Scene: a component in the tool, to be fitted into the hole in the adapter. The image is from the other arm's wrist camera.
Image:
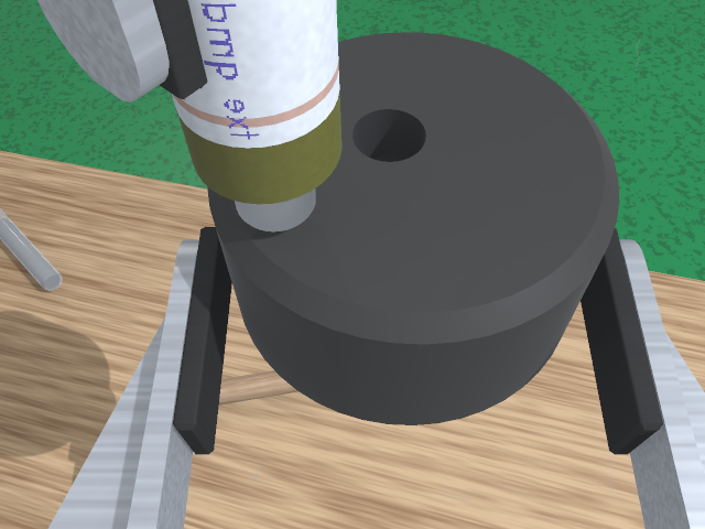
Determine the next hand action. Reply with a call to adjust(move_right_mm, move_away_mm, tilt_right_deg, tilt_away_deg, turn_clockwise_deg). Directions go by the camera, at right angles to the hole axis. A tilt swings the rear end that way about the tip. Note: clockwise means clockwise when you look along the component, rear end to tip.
adjust(11.4, 9.9, 0, 0, 0)

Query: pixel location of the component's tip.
[276, 201]

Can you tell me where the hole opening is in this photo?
[389, 134]

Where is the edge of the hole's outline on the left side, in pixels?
[352, 136]

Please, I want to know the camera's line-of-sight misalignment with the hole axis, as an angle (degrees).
45.7

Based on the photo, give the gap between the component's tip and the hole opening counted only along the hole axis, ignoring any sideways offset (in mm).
1.9

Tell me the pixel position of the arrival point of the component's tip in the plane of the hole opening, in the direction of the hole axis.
[278, 214]
